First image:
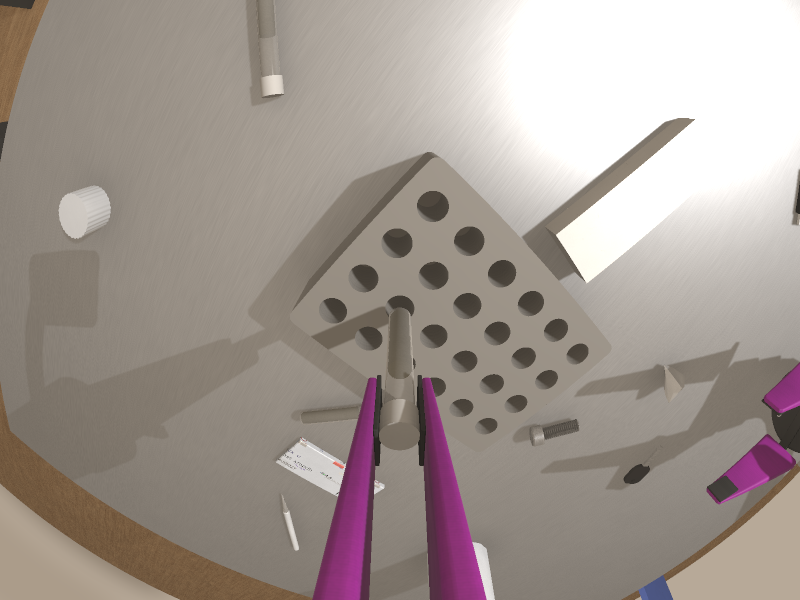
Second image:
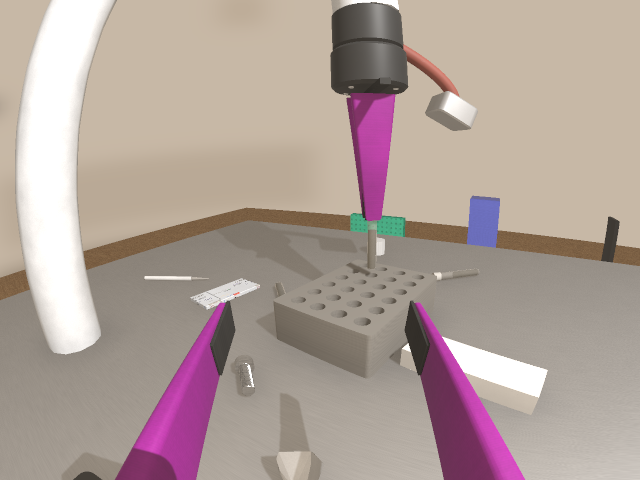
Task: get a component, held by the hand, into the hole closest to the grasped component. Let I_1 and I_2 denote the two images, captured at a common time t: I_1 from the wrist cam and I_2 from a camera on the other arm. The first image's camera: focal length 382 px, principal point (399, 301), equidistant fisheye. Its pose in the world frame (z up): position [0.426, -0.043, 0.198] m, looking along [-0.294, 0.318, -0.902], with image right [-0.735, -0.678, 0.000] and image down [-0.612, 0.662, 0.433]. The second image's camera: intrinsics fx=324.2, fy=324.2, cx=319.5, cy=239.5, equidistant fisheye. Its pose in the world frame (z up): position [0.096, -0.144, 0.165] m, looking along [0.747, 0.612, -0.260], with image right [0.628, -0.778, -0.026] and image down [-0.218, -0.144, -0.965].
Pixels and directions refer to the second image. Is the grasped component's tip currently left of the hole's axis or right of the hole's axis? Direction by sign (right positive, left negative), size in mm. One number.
0.0

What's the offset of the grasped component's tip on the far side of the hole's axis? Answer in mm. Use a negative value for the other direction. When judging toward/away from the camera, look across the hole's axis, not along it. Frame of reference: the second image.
0.0

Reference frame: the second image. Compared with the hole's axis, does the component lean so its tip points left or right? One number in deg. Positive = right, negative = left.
0
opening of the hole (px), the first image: (399, 308)
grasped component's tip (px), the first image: (399, 316)
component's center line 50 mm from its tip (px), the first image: (399, 386)
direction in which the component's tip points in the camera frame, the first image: [0.00, -0.43, 0.90]
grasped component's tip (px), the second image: (371, 268)
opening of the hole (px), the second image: (371, 275)
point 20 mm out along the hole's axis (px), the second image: (371, 257)
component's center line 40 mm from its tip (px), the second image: (372, 231)
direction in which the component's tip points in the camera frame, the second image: [0.02, 0.97, 0.26]
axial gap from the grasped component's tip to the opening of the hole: 7.5 mm
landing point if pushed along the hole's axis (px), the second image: (371, 275)
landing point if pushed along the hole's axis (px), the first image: (399, 308)

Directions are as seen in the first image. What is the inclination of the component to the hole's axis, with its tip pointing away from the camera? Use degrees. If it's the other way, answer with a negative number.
0
